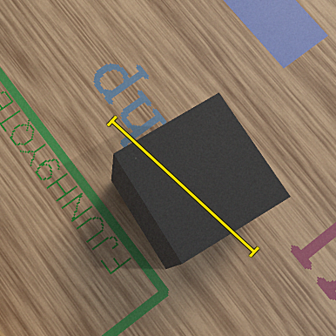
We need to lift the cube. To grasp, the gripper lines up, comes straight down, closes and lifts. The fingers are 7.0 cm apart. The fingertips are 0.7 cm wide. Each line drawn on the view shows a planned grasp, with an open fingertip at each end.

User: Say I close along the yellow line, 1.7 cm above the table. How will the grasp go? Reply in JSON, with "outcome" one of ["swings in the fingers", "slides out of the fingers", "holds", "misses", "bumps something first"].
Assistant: {"outcome": "holds"}
